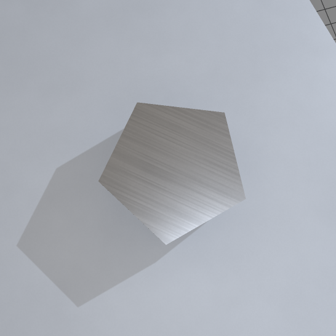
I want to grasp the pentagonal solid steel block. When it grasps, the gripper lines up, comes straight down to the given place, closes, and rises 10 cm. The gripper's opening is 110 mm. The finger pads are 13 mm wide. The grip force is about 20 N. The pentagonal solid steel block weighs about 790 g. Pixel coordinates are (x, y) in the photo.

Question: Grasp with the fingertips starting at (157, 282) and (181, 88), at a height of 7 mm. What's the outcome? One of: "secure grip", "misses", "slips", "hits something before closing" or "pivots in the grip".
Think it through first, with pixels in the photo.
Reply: Way in: clear.
The fingers overlap it by 21 mm from their tips.
Width at the pads: 69 mm
Once gripped, the pads press on it head-on.
Weight: about 790 g
Center of mass: (172, 171), 3 mm horizontally from the middle of where it's gripped
The pads can hold that.
Answer: secure grip
